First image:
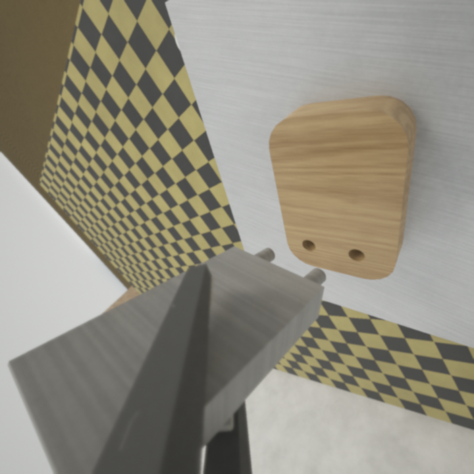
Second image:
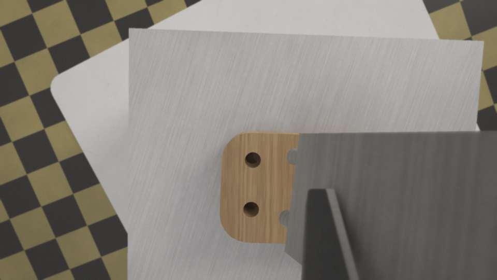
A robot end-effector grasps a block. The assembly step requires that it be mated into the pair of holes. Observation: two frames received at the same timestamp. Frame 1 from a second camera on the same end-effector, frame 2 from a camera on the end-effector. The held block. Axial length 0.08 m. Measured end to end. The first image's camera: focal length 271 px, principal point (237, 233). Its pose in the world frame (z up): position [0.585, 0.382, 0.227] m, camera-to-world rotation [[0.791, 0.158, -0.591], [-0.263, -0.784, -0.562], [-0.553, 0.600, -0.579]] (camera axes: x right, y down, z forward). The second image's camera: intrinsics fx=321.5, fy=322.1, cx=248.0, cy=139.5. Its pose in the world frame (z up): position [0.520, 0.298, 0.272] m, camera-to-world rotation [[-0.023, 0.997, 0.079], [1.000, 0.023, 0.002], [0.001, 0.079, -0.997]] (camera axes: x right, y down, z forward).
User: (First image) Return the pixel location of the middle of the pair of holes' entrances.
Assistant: (331, 250)
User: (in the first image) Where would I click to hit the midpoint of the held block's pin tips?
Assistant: (293, 263)
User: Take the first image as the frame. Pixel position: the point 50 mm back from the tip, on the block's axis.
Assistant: (185, 343)
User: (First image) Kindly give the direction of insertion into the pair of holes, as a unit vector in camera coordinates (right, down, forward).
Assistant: [0.55, -0.60, 0.58]
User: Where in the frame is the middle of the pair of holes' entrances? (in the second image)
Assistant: (251, 184)
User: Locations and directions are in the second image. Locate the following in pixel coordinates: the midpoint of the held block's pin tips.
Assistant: (289, 187)
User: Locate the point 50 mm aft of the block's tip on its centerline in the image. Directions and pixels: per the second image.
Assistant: (405, 227)
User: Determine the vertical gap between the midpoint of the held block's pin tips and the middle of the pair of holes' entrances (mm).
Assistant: 23.8 mm
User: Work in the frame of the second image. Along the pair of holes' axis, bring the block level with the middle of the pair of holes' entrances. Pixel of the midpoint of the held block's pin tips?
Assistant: (282, 174)
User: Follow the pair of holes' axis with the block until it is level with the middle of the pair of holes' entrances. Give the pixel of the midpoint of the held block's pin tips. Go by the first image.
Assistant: (317, 225)
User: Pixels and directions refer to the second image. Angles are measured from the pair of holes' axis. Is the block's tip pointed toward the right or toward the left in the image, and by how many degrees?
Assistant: Toward the left, 19°
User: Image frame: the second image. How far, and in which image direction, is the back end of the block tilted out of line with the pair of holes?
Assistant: 19° to the right
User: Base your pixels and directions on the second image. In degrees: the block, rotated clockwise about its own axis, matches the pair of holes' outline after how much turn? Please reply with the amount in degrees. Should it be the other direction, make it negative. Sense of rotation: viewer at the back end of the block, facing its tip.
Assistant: -6
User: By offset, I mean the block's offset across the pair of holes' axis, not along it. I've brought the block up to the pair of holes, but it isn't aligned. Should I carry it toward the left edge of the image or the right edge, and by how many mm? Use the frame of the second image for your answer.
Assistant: The left edge, 12.5 mm
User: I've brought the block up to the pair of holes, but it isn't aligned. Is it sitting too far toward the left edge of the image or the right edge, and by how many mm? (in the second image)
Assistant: The right edge, 12.5 mm
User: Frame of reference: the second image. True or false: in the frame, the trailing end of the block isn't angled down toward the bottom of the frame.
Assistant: True
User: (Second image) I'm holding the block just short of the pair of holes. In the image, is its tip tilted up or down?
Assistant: Down
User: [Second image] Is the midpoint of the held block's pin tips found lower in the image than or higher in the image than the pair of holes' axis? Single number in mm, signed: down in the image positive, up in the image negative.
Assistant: -4.6
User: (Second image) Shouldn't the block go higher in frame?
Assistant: No
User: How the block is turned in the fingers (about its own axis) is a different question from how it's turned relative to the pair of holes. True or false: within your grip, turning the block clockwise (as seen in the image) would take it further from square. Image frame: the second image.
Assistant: True
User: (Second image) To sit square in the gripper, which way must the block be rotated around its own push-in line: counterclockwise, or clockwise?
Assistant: It must be rotated counterclockwise, by 8 degrees.
